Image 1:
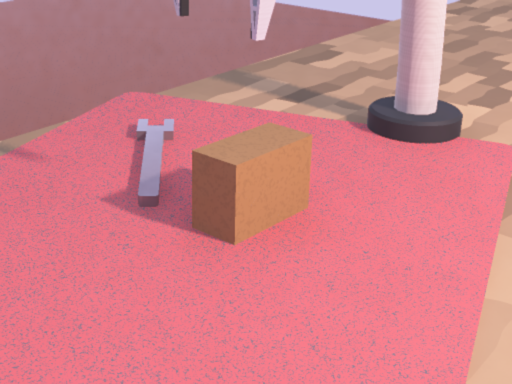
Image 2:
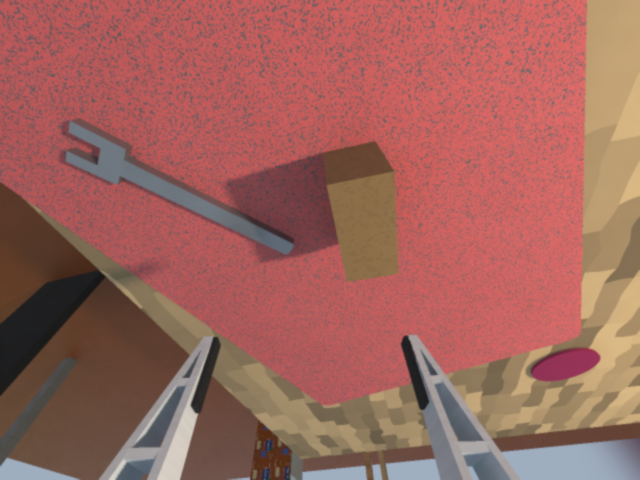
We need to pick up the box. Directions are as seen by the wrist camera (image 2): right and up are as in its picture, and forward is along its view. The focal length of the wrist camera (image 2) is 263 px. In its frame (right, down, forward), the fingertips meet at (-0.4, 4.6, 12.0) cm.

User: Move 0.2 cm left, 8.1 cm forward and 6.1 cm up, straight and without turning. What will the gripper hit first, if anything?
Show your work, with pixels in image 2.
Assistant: Path of the gripper's tip: (311, 339) to (312, 220)
Height above the table: 13.2 cm to 3.0 cm
After 7.5 cm, a finger hits the box at (374, 245).
Answer: The box
